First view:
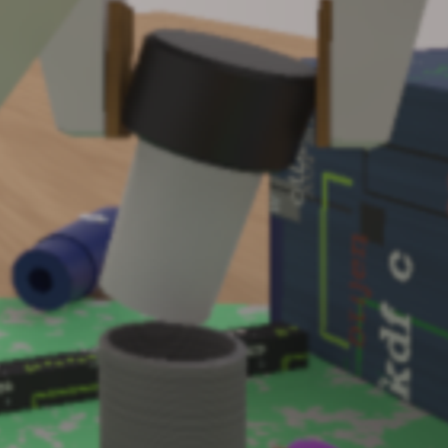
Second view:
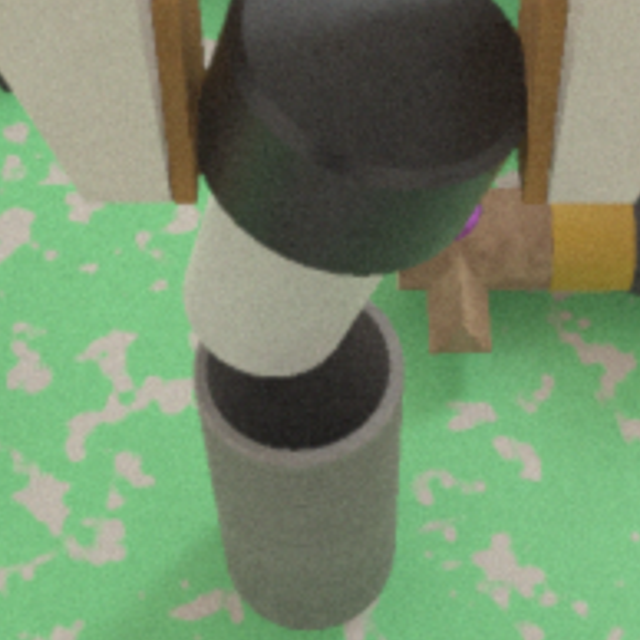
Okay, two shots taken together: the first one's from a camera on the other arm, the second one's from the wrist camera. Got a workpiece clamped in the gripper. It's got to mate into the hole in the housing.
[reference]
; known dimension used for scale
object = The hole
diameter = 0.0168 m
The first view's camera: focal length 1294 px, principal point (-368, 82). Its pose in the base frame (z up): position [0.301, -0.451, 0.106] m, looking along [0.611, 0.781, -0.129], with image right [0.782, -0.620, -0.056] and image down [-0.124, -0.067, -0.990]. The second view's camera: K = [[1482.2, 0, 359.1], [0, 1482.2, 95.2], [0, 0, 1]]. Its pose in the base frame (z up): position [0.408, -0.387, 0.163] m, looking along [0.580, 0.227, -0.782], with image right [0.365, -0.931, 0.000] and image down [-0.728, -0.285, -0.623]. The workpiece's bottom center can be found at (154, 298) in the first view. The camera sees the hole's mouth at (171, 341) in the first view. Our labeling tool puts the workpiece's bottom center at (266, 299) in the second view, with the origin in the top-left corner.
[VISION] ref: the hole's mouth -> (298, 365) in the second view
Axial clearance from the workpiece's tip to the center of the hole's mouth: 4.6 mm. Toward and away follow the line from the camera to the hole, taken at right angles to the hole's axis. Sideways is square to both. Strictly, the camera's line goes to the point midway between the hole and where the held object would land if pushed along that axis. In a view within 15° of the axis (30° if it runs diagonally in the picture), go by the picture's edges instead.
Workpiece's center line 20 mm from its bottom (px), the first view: (195, 169)
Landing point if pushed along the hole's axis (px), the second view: (268, 324)
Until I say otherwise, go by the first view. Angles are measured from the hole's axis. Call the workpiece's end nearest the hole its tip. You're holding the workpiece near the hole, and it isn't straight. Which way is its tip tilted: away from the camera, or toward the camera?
away
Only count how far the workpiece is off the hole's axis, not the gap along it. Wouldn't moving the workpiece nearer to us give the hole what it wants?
Yes
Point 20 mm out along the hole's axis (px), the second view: (290, 245)
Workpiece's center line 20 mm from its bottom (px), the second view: (323, 178)
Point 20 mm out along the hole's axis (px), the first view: (170, 201)
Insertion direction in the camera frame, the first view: [0.06, 0.99, 0.13]
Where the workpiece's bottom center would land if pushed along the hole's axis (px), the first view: (154, 329)
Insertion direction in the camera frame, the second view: [0.00, 0.62, 0.78]
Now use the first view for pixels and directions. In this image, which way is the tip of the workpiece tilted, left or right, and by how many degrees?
Left, 16 degrees
